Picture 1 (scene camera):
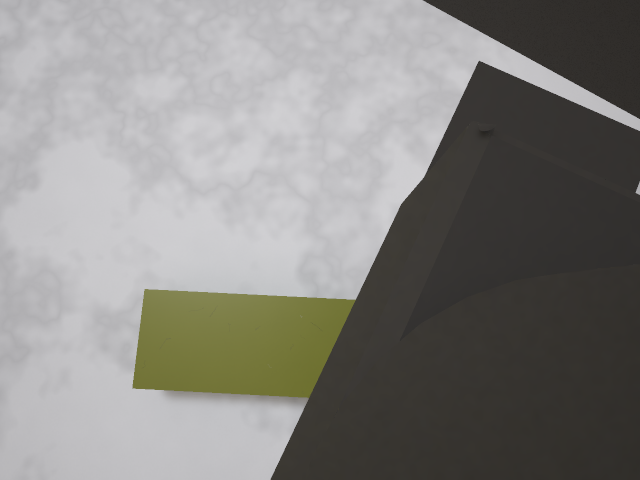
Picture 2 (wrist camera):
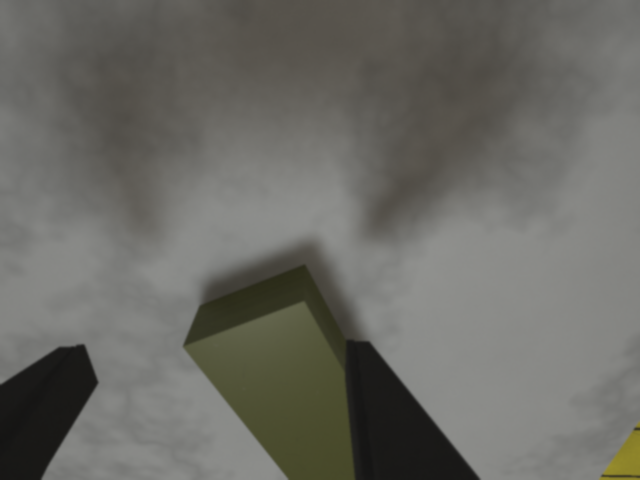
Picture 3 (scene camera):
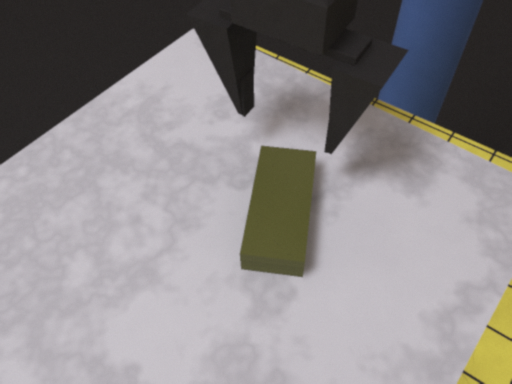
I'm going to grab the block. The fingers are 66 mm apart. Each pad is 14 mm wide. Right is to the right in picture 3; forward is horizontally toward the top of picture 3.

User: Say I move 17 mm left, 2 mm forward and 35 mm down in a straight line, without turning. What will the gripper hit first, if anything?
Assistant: The block
